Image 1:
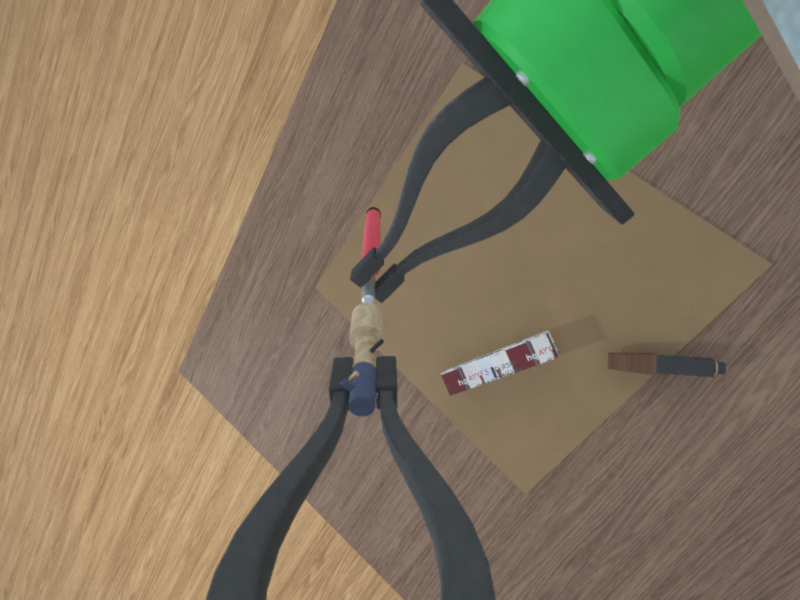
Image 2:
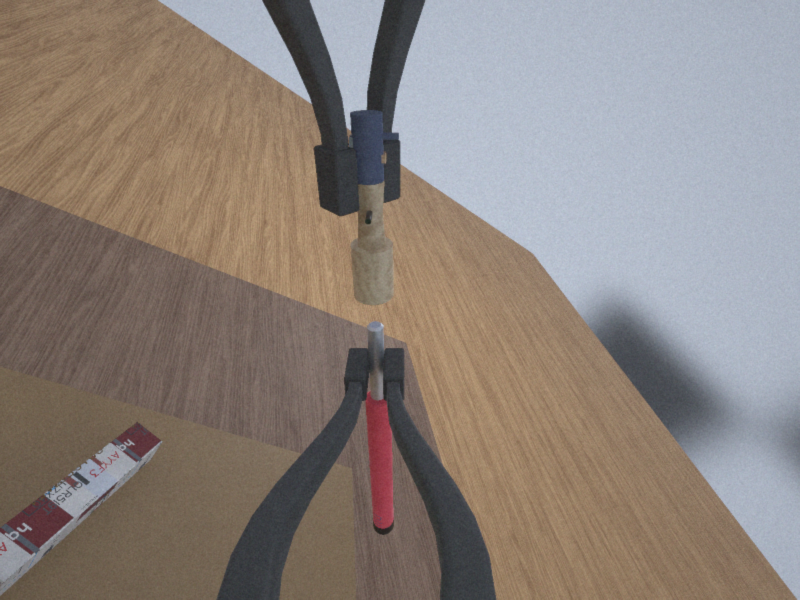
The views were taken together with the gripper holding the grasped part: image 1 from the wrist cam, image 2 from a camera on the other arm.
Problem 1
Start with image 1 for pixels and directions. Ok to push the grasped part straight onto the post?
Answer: Yes. It's lined up and straight, so push it straight on.
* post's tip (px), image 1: (368, 301)
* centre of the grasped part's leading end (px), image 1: (367, 315)
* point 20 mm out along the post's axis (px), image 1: (366, 328)
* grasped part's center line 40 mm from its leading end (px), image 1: (363, 383)
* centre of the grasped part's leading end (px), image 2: (373, 295)
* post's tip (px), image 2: (375, 324)
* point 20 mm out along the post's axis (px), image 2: (372, 267)
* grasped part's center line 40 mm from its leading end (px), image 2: (368, 156)
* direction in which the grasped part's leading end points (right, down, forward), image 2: [0.00, 0.83, 0.55]
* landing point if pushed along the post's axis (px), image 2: (375, 324)
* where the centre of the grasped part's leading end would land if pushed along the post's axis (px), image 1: (368, 301)
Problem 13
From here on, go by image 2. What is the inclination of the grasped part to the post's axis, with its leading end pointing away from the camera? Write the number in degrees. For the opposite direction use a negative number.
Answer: 0.0
